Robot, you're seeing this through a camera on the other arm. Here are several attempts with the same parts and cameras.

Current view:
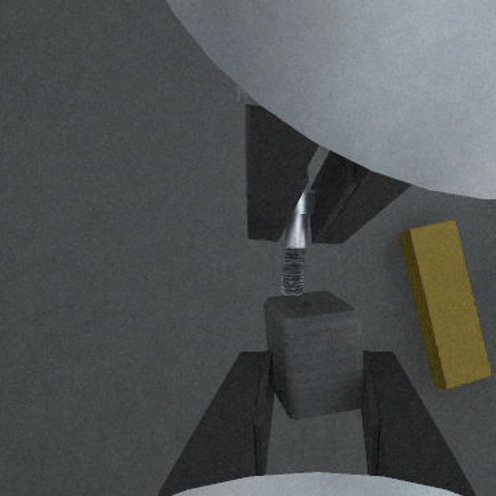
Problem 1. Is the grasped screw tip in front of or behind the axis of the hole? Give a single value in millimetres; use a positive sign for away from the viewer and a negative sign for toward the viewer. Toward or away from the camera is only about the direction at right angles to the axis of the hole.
10
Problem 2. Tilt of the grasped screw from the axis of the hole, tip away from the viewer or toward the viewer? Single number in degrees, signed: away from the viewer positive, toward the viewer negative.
1
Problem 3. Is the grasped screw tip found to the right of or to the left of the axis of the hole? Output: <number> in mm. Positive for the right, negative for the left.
-2
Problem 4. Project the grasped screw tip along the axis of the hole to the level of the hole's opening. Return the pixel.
[291, 296]

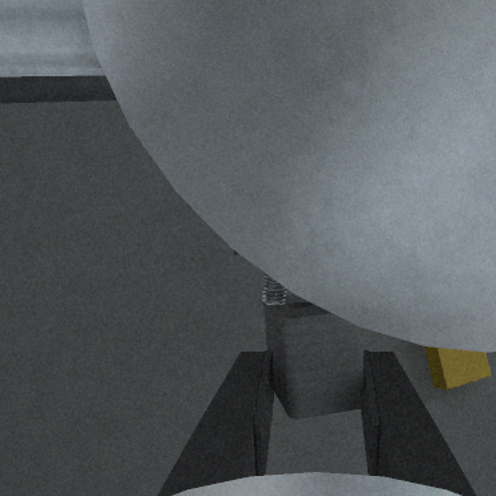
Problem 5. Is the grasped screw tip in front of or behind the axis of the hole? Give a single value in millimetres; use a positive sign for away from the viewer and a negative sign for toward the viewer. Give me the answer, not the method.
-1
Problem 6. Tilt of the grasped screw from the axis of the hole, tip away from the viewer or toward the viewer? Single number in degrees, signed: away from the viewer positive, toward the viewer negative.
1
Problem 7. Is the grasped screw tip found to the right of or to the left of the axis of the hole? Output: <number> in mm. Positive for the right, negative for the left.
-6
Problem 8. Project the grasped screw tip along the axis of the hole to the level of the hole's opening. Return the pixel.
[274, 308]

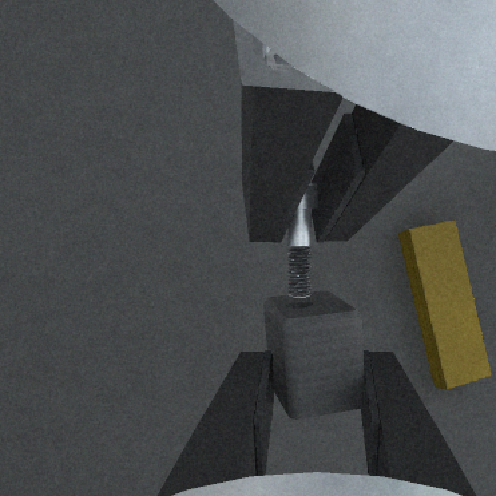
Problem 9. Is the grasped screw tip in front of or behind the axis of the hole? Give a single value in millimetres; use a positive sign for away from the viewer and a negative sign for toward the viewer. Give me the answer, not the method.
0
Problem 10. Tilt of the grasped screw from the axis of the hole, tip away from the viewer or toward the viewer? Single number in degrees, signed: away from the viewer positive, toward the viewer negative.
-5
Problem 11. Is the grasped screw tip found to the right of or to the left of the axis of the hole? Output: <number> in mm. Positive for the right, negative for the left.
0
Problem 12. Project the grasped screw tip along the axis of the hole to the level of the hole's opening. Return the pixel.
[299, 305]

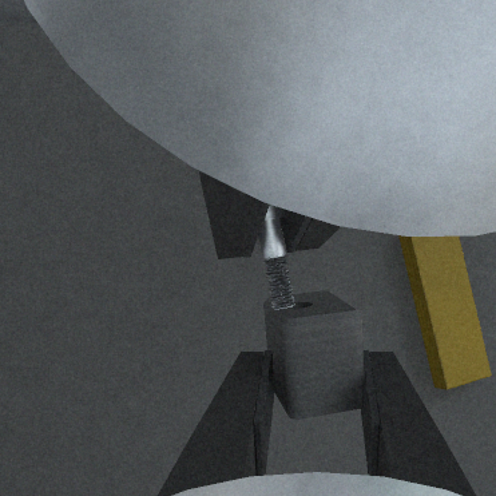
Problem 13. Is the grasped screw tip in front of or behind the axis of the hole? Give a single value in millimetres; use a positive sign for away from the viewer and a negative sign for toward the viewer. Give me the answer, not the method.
-2
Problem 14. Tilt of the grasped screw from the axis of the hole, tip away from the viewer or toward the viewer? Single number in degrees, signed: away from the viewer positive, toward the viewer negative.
-2
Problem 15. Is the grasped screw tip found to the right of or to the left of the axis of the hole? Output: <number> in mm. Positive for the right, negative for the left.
-4
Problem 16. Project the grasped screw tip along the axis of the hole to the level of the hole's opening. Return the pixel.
[284, 308]

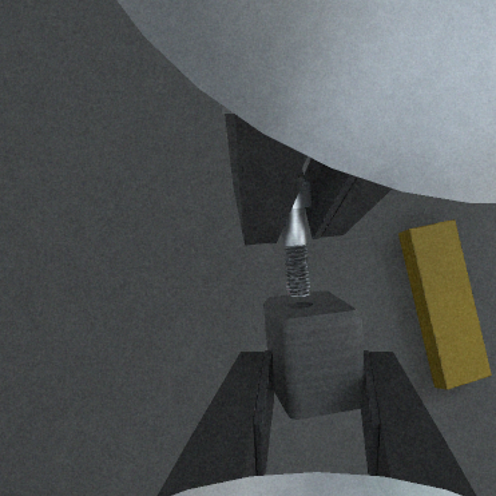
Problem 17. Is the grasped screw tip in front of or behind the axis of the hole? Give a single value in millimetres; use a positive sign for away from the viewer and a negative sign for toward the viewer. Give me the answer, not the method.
0
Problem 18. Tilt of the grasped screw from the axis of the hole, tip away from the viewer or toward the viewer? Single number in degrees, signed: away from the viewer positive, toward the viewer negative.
0
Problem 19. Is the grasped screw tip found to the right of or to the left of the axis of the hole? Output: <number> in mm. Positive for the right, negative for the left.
0
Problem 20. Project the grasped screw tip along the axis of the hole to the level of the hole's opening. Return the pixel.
[299, 305]

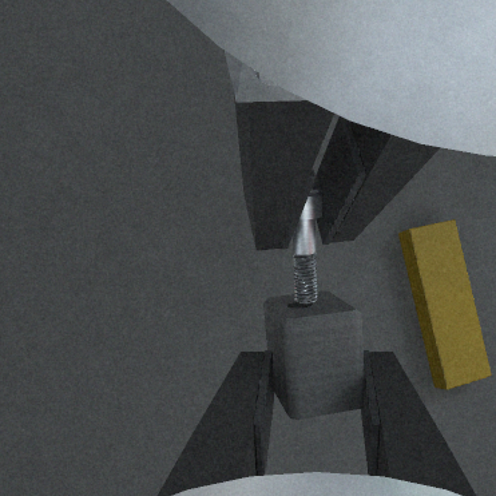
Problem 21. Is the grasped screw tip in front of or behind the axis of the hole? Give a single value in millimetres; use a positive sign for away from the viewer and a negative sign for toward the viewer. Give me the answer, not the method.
3
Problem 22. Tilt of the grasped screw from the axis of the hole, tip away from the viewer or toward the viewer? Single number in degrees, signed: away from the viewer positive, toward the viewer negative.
5
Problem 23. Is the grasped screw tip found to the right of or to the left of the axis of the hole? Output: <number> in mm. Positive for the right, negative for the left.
2
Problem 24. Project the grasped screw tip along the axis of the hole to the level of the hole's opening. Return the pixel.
[306, 302]

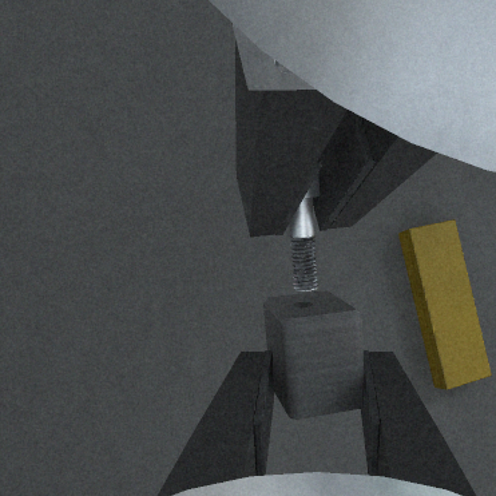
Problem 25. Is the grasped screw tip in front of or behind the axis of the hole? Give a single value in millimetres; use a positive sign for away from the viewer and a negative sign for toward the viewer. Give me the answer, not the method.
-6
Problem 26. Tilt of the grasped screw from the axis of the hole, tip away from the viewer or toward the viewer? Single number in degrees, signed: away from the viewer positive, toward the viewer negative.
1
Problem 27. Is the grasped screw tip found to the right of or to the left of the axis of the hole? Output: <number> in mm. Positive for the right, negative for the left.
2
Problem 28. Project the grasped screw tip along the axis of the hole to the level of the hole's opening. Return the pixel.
[307, 310]

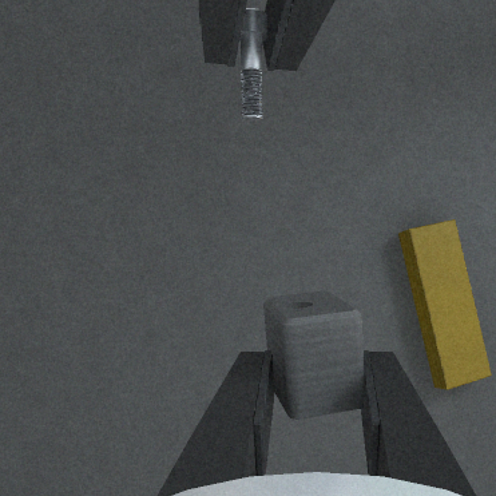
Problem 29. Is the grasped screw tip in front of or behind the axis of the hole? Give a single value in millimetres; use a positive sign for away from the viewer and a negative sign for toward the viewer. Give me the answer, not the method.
25
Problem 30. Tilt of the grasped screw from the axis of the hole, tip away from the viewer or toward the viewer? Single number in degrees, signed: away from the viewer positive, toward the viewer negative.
-7
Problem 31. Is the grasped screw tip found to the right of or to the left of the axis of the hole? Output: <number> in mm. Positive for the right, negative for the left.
-9
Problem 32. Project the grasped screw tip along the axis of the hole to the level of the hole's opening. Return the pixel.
[266, 287]
